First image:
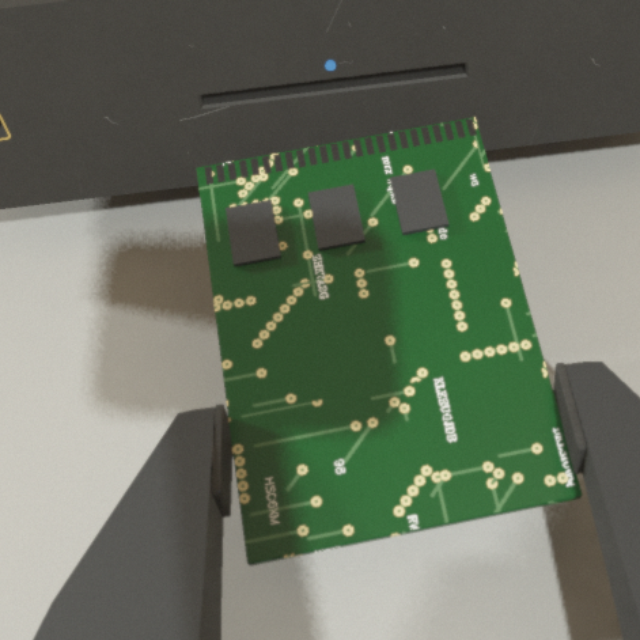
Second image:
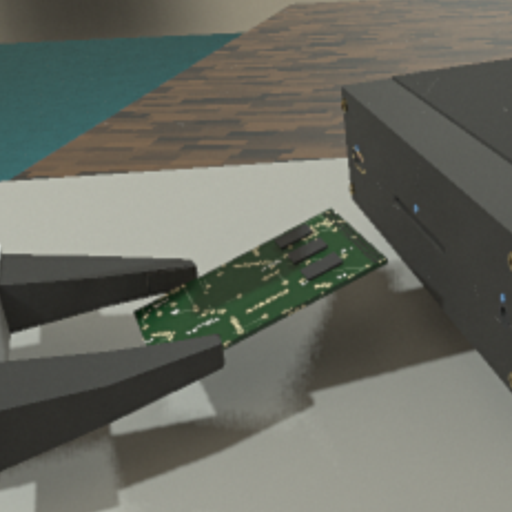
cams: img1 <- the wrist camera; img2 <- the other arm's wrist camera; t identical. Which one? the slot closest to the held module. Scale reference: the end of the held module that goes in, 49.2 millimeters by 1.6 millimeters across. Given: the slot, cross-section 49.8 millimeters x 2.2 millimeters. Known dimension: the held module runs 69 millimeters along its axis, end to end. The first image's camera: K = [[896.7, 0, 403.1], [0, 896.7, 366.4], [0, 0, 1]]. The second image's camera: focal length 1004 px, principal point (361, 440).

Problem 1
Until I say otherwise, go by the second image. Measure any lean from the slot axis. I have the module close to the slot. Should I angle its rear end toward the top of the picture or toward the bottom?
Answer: Top

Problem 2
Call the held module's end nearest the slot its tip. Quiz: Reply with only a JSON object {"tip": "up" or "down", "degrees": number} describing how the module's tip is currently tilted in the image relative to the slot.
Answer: {"tip": "up", "degrees": 17}

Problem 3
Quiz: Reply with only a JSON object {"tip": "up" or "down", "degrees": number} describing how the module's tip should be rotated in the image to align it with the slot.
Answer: {"tip": "down", "degrees": 17}
